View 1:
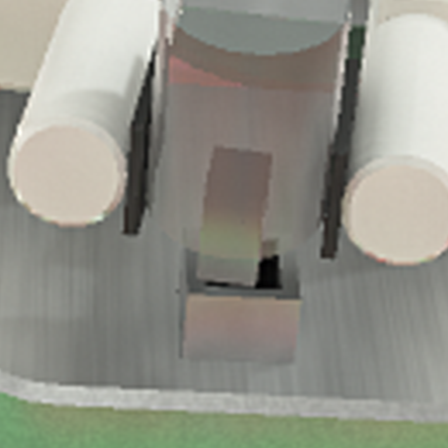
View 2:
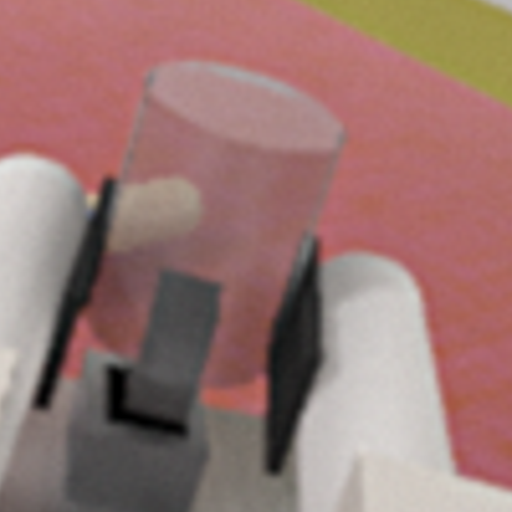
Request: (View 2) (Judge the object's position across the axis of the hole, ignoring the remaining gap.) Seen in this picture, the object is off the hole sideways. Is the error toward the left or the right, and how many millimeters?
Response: Toward the right, 1.0 mm

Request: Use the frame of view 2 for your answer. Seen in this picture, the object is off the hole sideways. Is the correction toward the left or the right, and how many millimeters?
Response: Toward the left, 1.0 mm

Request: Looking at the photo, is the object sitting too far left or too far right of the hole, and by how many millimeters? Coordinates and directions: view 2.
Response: Too far right, 1.0 mm

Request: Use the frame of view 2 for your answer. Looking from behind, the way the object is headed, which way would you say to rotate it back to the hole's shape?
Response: Counterclockwise.

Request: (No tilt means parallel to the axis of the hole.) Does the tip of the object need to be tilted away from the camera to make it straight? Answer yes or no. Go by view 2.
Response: yes
